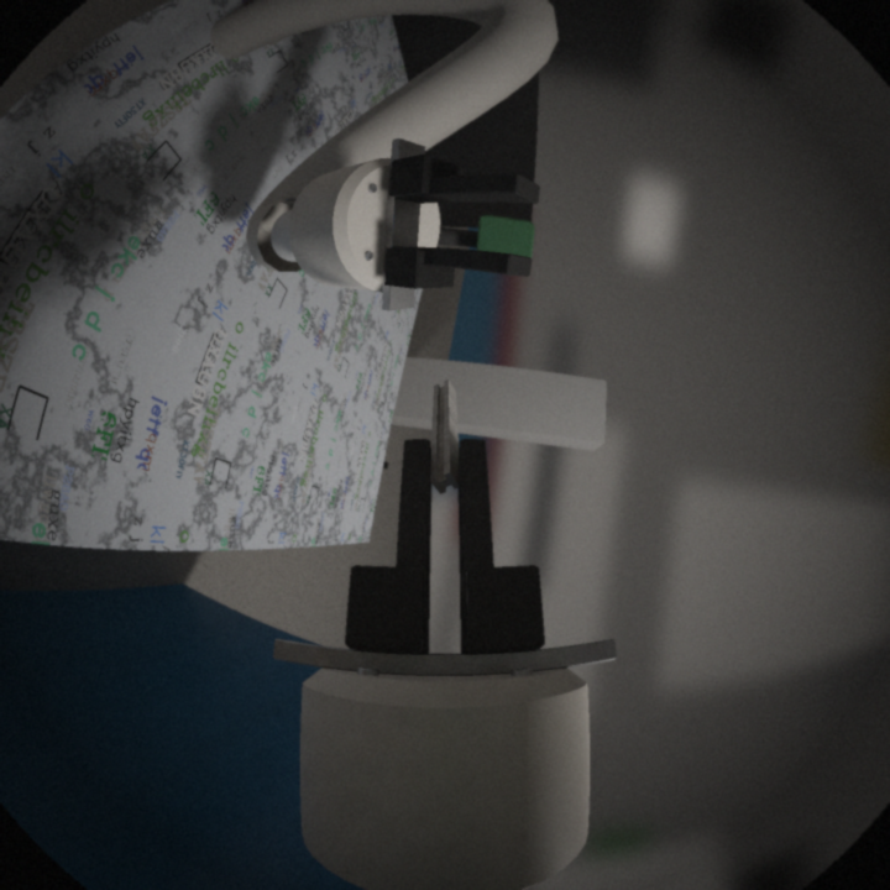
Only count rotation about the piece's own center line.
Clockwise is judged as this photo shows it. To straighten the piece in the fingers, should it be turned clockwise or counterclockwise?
clockwise
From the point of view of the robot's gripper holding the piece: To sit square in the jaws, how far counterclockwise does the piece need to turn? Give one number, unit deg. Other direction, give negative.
-28
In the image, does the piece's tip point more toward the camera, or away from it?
away
